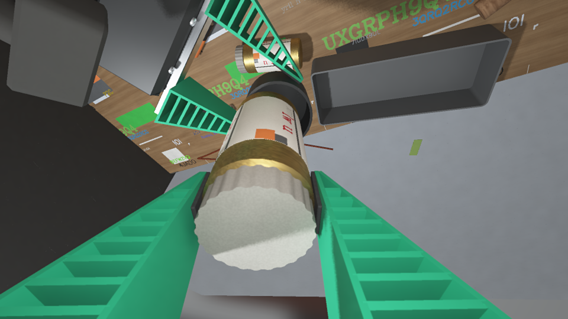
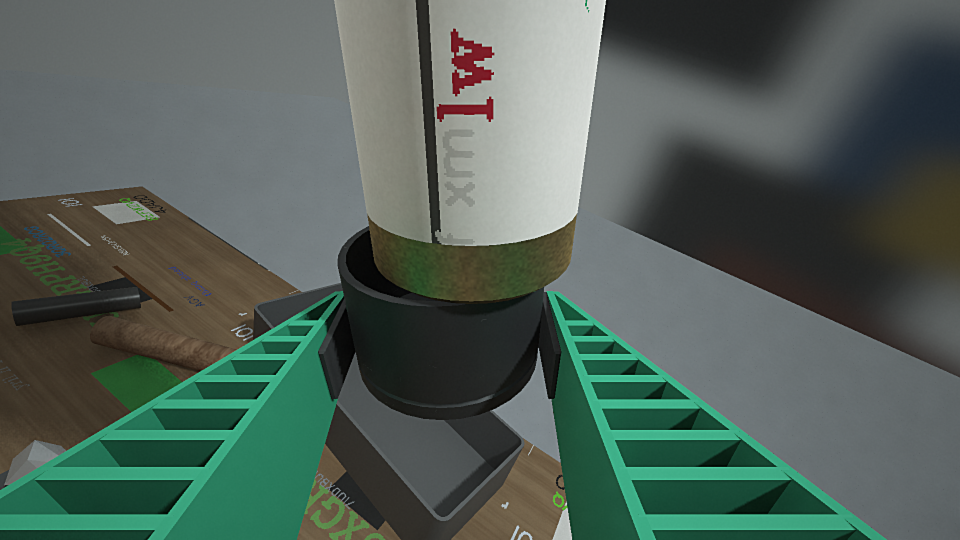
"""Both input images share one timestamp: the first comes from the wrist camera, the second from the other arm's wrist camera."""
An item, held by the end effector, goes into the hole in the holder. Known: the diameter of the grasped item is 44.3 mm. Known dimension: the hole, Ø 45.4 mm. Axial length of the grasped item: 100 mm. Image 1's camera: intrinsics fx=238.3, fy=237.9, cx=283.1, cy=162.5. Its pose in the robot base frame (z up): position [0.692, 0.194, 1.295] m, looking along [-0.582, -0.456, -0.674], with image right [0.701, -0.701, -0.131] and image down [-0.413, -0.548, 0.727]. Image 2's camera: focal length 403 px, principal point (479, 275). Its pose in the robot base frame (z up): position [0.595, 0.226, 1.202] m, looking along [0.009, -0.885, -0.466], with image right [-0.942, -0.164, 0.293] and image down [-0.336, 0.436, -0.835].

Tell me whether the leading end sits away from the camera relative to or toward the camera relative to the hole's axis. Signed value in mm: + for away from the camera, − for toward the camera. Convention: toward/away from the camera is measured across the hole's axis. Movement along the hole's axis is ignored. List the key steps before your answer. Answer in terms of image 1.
Image 1: leading end at (267, 122), hole at (277, 117)
Image 2: leading end at (473, 254), hole at (444, 247)
Let g be the gap along the axis, d the offset away from image 1's camera, and s the offset to the right in image 1
s ≈ -6.8 mm
In image 1 it looks 3.5 mm out along the axis: 0.36 g + 0.93 d + 0.05 s = 3.5
In image 2 it looks -1.8 mm out along the axis: 0.89 g + 0.19 d + 0.41 s = -1.8
Solving: g = 0.2 mm, d = 4.0 mm
=> +4.0
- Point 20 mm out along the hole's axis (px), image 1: (277, 129)
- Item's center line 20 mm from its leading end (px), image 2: (472, 167)
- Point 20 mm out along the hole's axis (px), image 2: (439, 163)
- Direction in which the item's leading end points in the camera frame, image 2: [0.00, 0.86, 0.51]
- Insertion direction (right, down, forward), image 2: [0.00, 0.86, 0.51]
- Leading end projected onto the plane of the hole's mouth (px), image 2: (473, 254)
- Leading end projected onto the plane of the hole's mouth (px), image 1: (267, 121)
